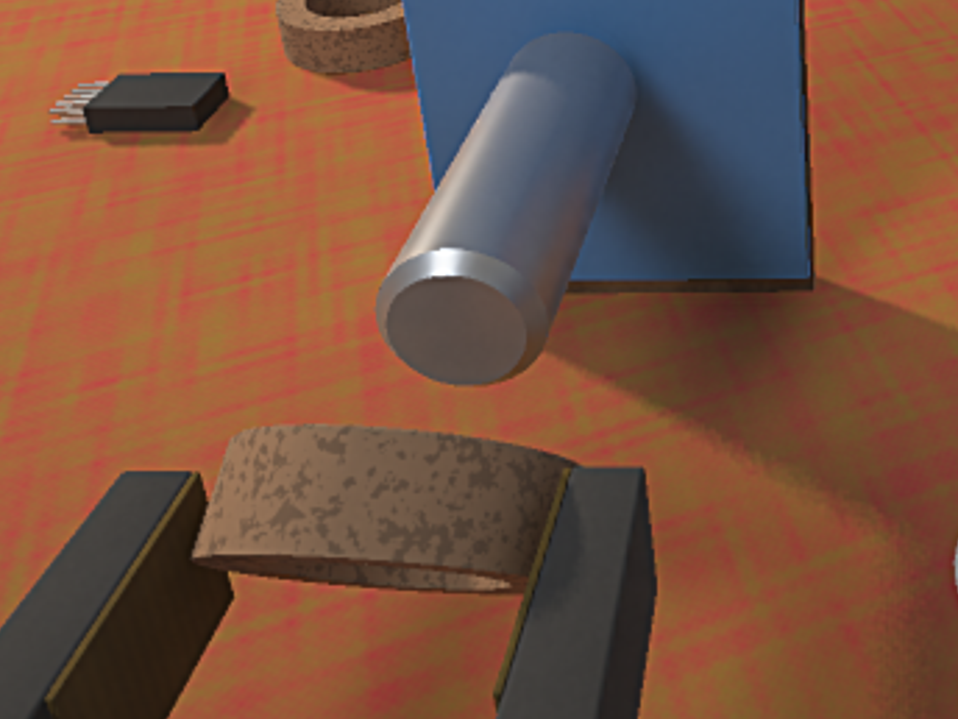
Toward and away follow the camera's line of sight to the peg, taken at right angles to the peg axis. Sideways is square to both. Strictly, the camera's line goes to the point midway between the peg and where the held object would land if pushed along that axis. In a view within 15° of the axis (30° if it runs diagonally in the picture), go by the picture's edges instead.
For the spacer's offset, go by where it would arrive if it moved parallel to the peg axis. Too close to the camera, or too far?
Too far.

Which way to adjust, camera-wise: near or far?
Near.

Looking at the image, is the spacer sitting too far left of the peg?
No

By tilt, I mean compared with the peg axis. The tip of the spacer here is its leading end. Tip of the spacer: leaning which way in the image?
Left

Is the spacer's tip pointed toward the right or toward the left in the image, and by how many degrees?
Toward the left, 12°

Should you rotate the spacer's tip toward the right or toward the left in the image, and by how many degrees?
Toward the right, 12°

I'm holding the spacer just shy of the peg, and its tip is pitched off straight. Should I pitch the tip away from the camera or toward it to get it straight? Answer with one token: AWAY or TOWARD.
AWAY

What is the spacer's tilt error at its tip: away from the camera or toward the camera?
The tip is off by 33° toward the camera.

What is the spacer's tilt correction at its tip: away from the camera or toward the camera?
The tip needs 33° away from the camera.
